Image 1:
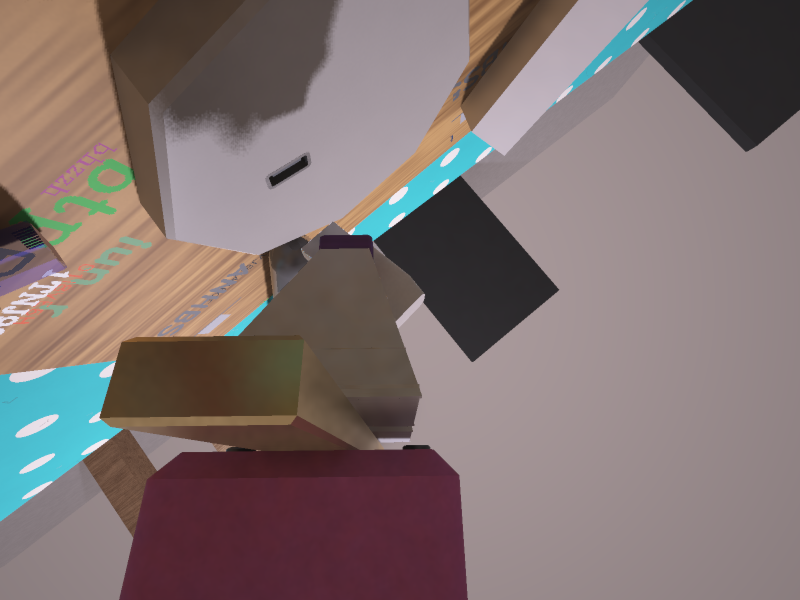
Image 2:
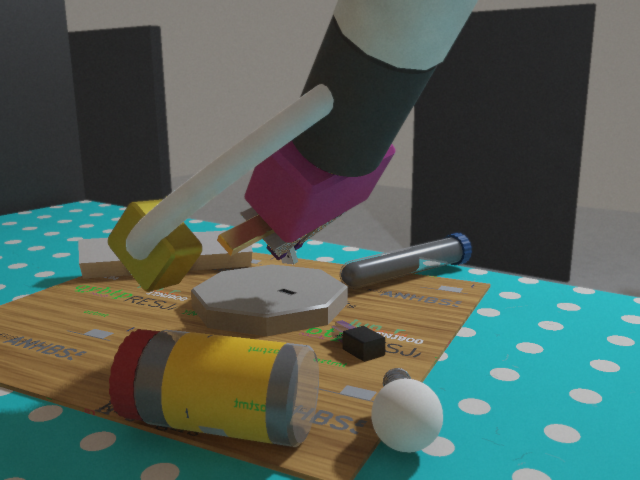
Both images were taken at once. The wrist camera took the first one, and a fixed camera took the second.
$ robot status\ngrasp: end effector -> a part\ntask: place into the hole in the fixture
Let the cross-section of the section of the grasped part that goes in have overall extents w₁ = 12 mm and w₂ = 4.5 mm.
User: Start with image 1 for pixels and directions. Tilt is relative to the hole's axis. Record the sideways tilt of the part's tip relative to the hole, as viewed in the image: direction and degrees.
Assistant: Left, 11°

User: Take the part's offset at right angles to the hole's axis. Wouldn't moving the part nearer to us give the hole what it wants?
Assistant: No

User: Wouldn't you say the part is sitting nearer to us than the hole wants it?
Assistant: Yes

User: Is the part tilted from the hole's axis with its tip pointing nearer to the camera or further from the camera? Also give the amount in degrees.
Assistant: Further, 11 degrees

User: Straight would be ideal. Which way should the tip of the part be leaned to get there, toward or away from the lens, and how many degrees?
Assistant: Toward the lens, 11°

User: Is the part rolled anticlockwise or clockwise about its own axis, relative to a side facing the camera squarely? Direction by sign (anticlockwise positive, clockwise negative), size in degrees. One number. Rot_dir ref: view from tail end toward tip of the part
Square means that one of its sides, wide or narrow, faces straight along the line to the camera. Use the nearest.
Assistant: -17
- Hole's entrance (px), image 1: (289, 170)
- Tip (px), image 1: (318, 238)
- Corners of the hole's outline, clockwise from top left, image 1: (268, 177), (306, 154), (308, 164), (272, 187)
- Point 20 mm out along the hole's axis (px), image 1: (331, 223)
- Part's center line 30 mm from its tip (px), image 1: (399, 306)
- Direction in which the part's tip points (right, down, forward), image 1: [-0.74, -0.61, 0.28]
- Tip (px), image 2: (290, 262)
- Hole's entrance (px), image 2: (287, 291)
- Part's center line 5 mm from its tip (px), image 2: (288, 255)
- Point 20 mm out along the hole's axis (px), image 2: (286, 263)
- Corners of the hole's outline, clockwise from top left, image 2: (278, 290), (283, 288), (296, 292), (291, 294)
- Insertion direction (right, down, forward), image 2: [0.01, 0.97, 0.25]
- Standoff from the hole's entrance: 23 mm
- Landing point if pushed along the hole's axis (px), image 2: (291, 294)
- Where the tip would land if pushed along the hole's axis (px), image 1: (269, 177)

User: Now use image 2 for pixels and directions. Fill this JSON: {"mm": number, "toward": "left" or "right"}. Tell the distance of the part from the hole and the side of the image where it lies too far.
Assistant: {"mm": 3, "toward": "right"}

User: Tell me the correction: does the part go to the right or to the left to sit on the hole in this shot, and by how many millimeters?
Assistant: To the left, 3 millimeters
